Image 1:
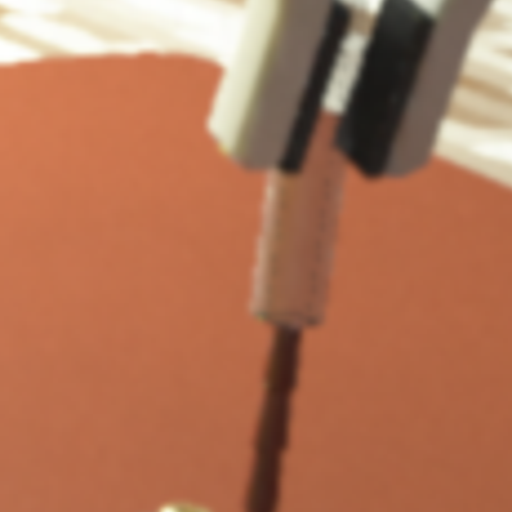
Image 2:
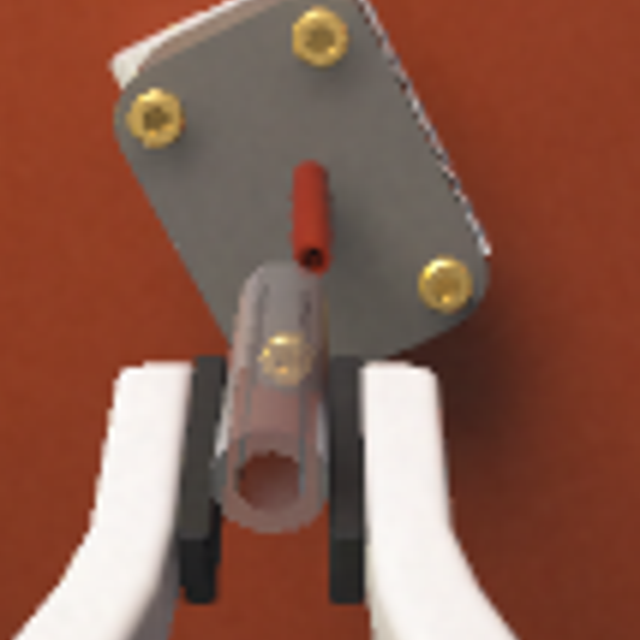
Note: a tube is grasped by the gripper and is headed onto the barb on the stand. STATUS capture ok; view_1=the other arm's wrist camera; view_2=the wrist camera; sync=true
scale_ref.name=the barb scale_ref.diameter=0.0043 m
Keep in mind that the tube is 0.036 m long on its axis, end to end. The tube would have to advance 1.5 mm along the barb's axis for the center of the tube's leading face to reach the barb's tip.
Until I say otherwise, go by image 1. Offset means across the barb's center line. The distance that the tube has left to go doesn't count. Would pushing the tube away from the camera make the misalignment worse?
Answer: No

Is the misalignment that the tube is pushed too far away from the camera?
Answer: No

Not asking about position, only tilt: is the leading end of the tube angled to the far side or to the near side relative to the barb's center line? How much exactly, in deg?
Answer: 0 degrees

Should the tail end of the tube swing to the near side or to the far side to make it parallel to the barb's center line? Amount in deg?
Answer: 0 degrees

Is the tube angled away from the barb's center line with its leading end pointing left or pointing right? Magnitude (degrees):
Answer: right, 1 degree
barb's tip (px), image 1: (288, 324)
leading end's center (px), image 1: (287, 319)
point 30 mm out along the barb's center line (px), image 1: (329, 54)
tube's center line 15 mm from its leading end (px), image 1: (306, 183)
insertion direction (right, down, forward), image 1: [-0.16, 0.97, 0.18]
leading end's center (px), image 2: (284, 302)
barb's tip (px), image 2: (312, 259)
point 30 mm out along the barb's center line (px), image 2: (316, 391)
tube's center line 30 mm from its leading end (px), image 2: (273, 445)
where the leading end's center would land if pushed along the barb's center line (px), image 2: (284, 296)
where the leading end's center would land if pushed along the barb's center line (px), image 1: (285, 332)
